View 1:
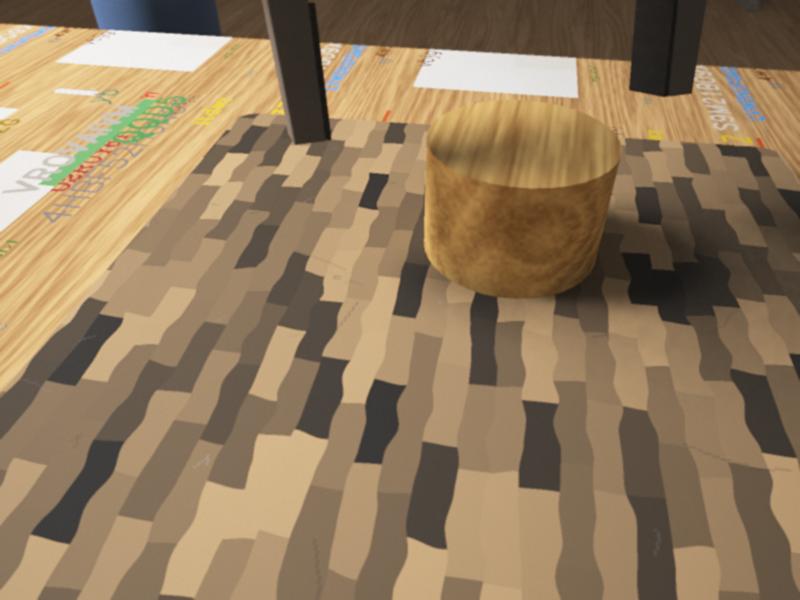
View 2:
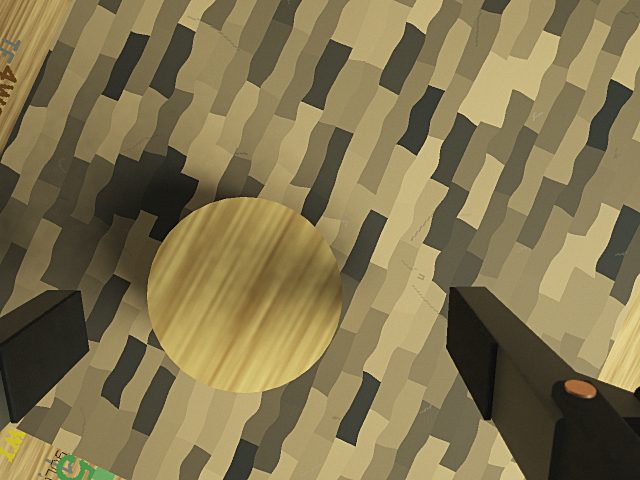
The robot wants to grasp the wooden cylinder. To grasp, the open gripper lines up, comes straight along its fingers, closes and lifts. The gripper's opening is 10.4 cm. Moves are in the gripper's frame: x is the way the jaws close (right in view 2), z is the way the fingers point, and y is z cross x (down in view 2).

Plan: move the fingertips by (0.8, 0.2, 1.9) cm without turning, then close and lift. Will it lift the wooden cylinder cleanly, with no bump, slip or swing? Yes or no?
Yes

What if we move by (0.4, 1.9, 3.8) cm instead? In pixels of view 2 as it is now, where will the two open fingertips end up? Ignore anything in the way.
(153, 324) and (430, 322)

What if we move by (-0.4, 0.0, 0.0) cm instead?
(71, 320) and (433, 317)

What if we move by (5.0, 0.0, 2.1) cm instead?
(268, 293) and (585, 290)

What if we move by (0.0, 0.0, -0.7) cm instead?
(74, 330) and (453, 327)
